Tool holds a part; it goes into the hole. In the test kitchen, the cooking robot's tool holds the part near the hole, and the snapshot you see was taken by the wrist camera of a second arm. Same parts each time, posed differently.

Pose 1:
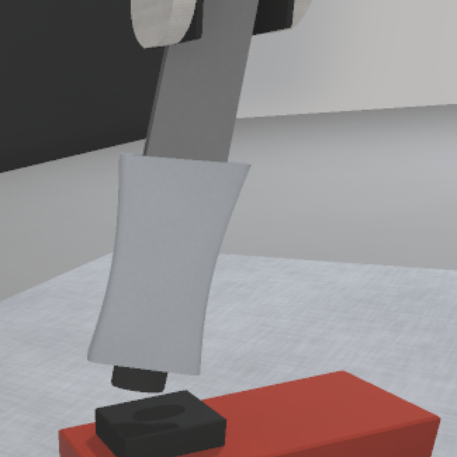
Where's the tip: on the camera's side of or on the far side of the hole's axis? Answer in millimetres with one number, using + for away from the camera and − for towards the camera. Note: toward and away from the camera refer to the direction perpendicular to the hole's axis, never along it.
-2
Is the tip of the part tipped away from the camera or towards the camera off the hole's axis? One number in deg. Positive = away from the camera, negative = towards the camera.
-4
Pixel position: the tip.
(137, 387)

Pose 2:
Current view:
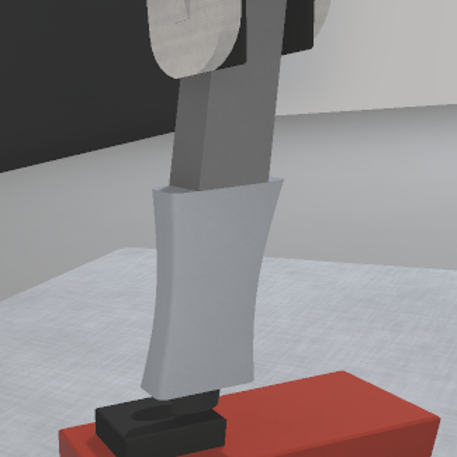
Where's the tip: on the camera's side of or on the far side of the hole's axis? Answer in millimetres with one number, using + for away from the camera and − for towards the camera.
-1
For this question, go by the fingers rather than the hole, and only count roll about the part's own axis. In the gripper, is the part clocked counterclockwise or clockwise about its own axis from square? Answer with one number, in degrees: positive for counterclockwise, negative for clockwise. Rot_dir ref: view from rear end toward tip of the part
-13
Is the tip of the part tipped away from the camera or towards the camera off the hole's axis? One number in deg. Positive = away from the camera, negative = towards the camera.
0
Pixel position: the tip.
(194, 407)

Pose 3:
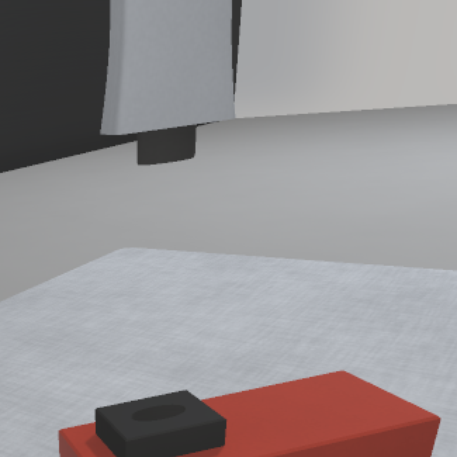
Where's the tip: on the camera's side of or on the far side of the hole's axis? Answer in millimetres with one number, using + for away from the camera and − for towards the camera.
0
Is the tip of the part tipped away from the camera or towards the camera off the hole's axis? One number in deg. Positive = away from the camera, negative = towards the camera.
0
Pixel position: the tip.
(165, 161)

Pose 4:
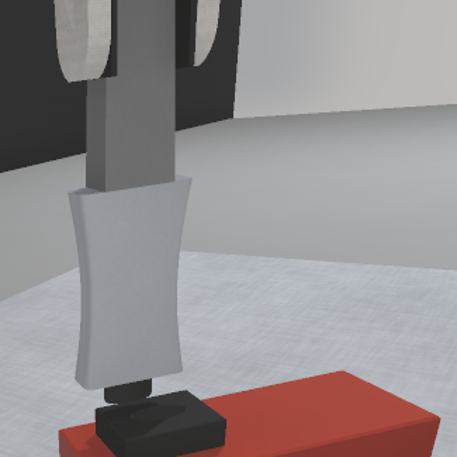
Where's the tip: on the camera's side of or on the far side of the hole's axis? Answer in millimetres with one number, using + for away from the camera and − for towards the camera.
3
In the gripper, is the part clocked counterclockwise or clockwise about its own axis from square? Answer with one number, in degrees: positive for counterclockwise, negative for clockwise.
0
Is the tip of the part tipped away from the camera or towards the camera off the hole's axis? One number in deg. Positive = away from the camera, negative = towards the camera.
0
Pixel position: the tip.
(128, 397)

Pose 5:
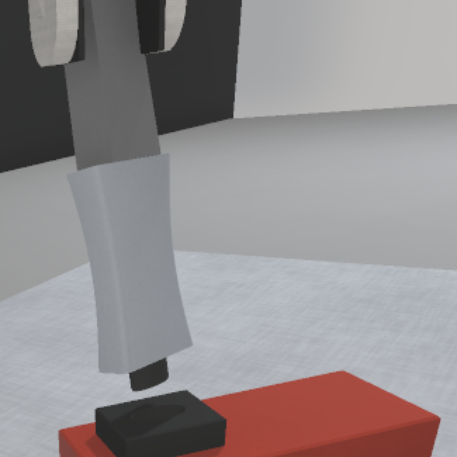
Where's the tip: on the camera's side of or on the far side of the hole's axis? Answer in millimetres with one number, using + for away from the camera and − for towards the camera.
0
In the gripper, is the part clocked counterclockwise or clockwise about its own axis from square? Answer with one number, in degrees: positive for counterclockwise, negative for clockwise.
25
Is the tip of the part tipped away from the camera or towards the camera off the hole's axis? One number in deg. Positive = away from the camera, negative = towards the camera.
-9
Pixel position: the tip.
(150, 384)

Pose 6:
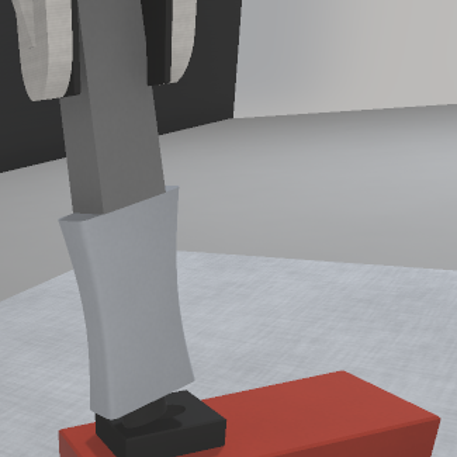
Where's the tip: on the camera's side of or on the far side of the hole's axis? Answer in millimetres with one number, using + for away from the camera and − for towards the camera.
-4
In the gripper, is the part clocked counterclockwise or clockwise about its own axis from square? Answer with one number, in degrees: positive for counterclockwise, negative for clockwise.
14
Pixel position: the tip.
(145, 417)

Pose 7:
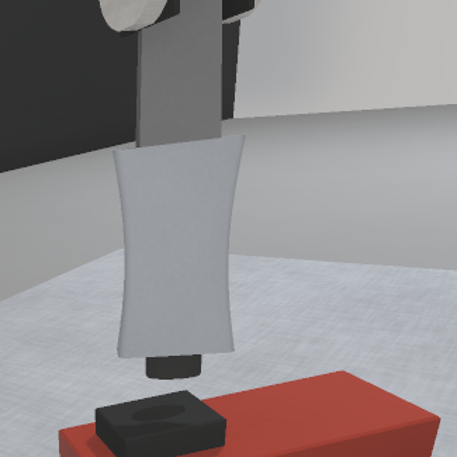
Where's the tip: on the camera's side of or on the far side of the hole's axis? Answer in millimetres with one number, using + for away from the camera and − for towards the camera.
0
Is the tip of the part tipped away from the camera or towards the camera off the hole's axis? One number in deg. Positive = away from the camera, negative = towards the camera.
-4
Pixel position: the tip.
(173, 375)

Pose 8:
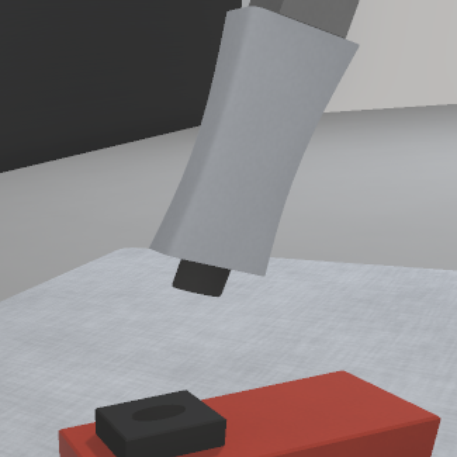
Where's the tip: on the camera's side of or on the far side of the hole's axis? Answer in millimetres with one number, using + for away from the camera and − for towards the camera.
0
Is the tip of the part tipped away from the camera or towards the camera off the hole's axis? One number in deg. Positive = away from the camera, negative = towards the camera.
-10
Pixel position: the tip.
(196, 291)
